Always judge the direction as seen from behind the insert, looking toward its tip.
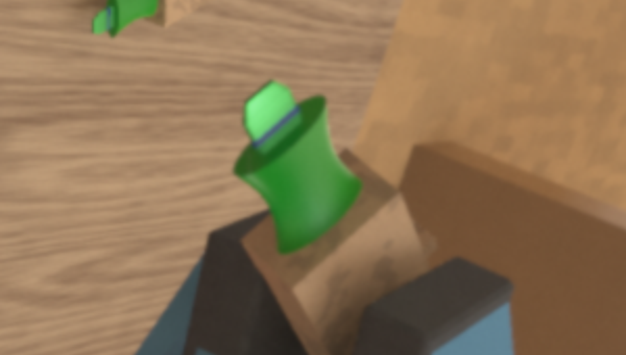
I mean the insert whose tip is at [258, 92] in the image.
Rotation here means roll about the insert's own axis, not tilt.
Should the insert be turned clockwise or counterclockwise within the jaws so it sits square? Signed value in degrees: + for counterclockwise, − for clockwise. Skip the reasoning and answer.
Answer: -17
